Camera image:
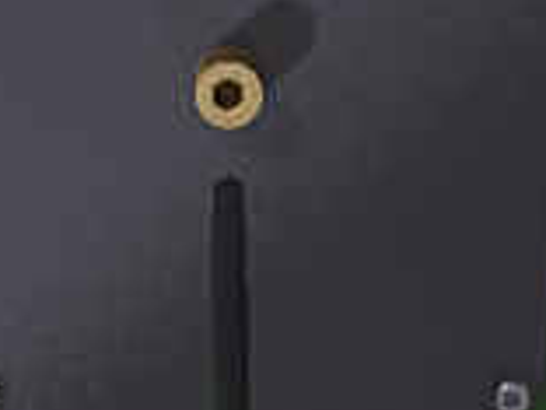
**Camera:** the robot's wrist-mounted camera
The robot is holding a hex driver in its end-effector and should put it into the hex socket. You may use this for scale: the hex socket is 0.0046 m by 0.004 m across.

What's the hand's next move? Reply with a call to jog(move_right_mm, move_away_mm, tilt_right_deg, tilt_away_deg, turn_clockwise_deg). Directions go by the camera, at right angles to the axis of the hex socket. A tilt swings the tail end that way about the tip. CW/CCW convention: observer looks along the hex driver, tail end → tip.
jog(0.1, 0.1, 0, 0, 0)
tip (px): x=228, y=190
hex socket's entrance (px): x=228, y=95
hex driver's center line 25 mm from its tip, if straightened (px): x=228, y=278
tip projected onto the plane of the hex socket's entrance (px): x=228, y=94
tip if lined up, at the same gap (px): x=229, y=191
